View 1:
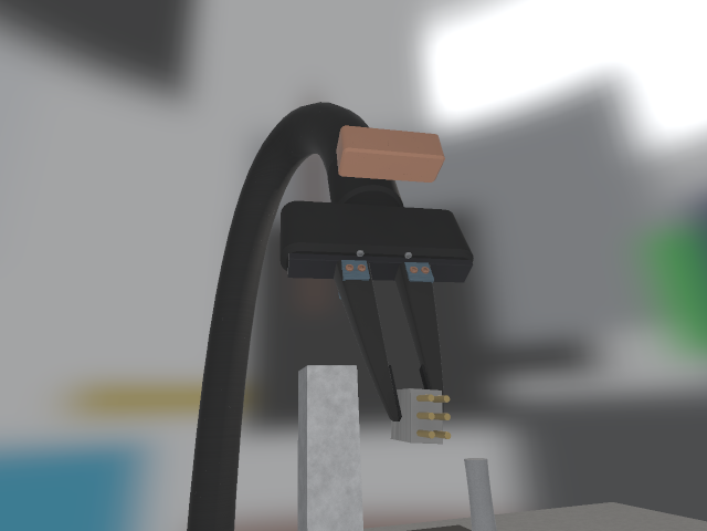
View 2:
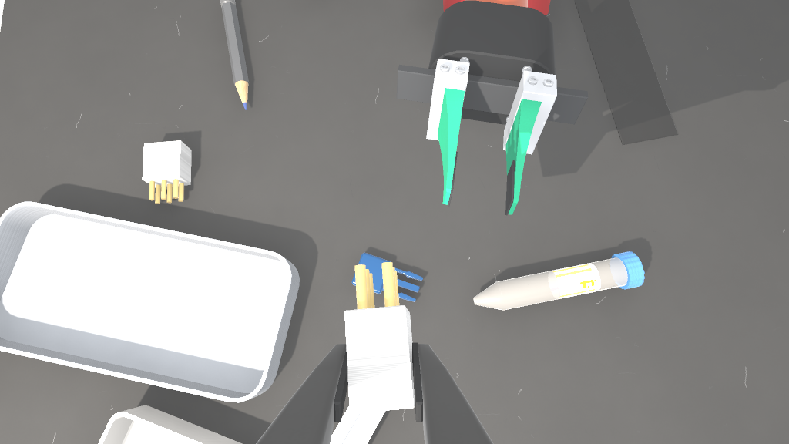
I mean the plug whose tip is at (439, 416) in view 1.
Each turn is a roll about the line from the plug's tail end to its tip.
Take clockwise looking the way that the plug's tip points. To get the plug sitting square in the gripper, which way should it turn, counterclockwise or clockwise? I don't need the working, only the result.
Clockwise
